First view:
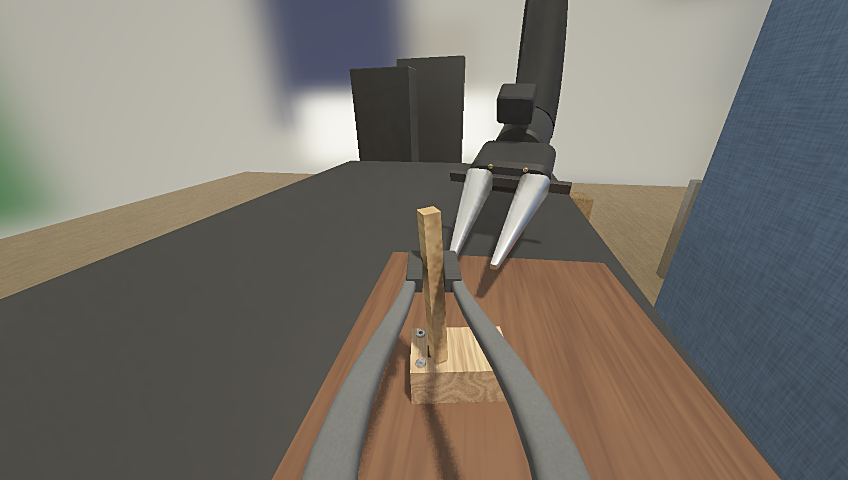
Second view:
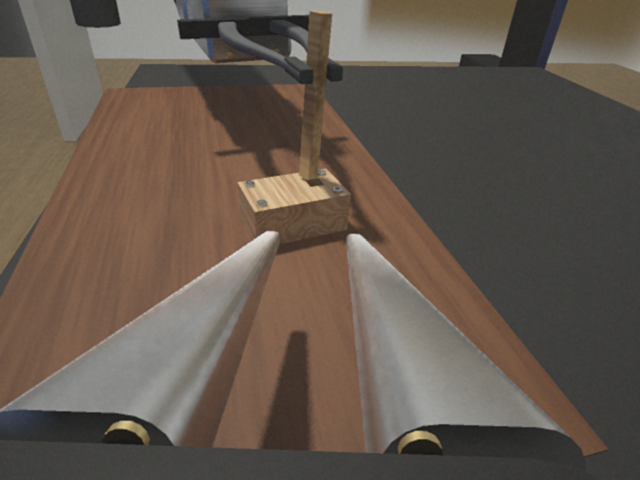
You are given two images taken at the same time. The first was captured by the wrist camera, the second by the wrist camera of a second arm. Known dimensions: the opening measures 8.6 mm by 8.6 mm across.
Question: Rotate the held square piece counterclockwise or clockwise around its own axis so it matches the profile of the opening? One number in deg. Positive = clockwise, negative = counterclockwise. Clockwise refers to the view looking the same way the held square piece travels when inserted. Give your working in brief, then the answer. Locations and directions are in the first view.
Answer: Across its tip, its midline runs from x=432, y=359 to x=445, y=354
Matched to the opening, that would run from x=431, y=357 to x=445, y=356
So it's rolled about 21° counterclockwise
Final answer: +21
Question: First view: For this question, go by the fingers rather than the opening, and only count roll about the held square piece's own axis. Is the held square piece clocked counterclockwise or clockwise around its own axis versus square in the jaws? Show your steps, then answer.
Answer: Across its tip, its midline runs from x=432, y=359 to x=445, y=354
Square in the fingers, that would run from x=431, y=356 to x=445, y=356
So it's rolled about 22° counterclockwise
Final answer: Counterclockwise
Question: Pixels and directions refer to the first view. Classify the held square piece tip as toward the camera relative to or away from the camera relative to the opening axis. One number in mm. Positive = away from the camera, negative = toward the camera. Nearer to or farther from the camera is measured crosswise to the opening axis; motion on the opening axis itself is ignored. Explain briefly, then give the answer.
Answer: The first view: tip at x=438, y=356, opening at x=435, y=351
The second view: tip at x=308, y=176, opening at x=314, y=182
Let g be the gap along the axis, d the offset away from the first view's camera, and s the offset to the right in the first view
s ≈ 1.9 mm
In the first view it looks -2.6 mm out along the axis: 0.7 g + 0.72 d - 0.01 s = -2.6
In the second view it looks 3.4 mm out along the axis: 0.88 g - 0.44 d - 0.17 s = 3.4
Solving: g = 1.6 mm, d = -5.2 mm
Final answer: -5.2
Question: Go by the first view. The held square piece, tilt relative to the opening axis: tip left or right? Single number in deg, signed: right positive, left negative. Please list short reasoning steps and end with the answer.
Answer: Tip at x=438, y=356
50 mm back along its center line: x=433, y=278
If it were straight, that would be at x=438, y=277
The difference has a component of 5.7 px left
At about 2.16 px/mm, that's 5.7 / 2.16 = 2.6 mm
Its upper end leans asin(2.6 / 50) = 3° that way, so its tip points right
Final answer: +3
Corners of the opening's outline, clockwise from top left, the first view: x=427, y=345, x=442, y=345, x=443, y=357, x=427, y=357
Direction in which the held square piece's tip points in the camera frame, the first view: [0.07, 0.90, 0.44]
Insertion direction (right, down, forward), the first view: [0.02, 0.91, 0.42]
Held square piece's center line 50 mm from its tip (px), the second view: x=315, y=86
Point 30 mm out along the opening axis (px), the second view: x=316, y=131
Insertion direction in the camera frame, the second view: [-0.05, 0.81, 0.58]
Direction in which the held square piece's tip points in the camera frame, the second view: [-0.09, 0.83, 0.55]
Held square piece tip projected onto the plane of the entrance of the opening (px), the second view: x=308, y=178
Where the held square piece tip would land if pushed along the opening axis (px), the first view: x=438, y=358
